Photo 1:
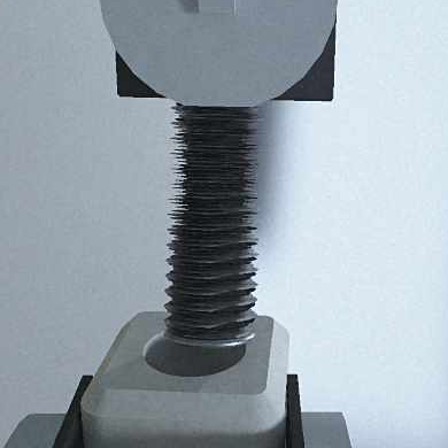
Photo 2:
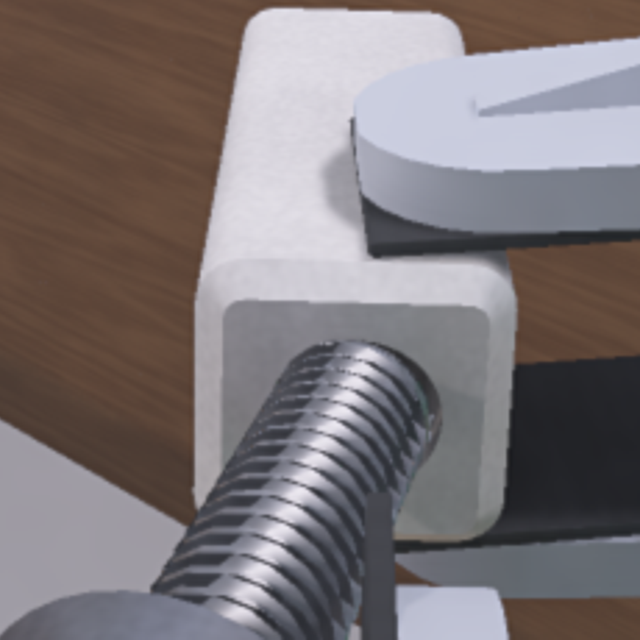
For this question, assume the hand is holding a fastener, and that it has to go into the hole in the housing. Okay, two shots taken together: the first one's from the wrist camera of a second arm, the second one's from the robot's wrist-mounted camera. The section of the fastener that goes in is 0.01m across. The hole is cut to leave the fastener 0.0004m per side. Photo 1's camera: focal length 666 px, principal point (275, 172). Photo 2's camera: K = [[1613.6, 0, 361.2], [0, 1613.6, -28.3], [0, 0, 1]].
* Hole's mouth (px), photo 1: (195, 348)
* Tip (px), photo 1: (209, 337)
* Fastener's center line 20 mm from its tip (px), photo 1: (216, 148)
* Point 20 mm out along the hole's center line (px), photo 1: (191, 166)
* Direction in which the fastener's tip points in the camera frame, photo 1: [-0.03, 1.00, -0.01]
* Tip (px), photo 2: (354, 408)
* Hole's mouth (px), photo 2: (354, 419)
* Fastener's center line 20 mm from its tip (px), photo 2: (247, 619)
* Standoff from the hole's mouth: 1 mm
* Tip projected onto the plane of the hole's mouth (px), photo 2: (354, 396)
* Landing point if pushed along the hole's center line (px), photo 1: (209, 349)

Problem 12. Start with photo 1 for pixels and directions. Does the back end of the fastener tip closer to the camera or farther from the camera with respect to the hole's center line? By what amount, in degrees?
Farther, 15 degrees

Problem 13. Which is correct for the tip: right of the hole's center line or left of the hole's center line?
Right

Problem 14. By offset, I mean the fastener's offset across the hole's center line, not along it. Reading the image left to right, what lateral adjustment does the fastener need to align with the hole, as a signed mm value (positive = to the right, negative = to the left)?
-2 mm

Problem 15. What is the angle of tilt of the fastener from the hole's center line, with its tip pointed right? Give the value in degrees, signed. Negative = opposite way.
-3

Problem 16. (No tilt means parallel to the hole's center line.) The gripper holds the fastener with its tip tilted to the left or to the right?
The tip is tilted to the left.
